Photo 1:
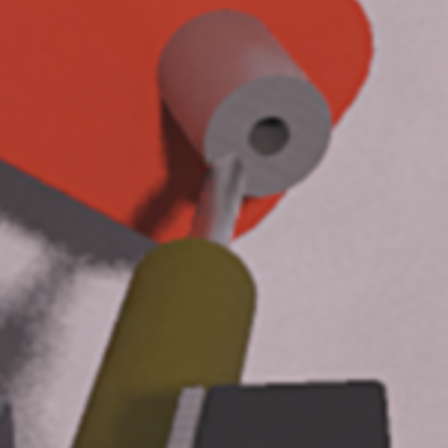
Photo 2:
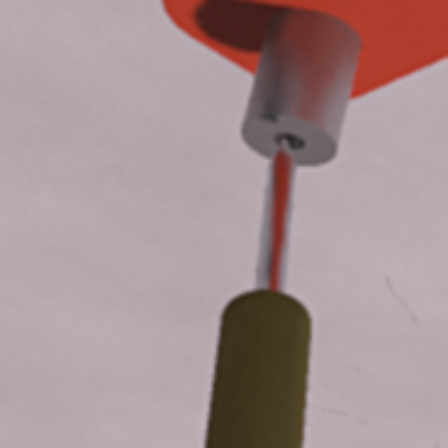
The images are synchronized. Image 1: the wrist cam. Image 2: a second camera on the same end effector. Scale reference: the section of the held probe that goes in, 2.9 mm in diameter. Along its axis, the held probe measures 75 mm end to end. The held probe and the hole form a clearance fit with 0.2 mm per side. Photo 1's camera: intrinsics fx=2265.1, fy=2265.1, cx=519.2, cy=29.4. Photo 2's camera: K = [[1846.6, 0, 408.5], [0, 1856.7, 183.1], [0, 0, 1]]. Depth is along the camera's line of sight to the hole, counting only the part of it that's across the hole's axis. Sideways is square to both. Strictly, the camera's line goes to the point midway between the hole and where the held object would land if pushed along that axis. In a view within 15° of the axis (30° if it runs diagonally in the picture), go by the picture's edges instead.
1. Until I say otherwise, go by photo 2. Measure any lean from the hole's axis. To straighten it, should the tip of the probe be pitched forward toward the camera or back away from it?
The tip should be pitched forward toward the camera.

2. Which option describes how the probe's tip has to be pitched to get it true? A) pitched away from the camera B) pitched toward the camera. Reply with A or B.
B

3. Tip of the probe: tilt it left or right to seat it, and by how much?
Right by 5°

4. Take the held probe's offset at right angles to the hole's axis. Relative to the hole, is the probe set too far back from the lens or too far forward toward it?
Too far forward toward the lens, 4 mm.

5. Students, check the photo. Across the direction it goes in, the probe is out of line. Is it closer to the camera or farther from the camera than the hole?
Closer
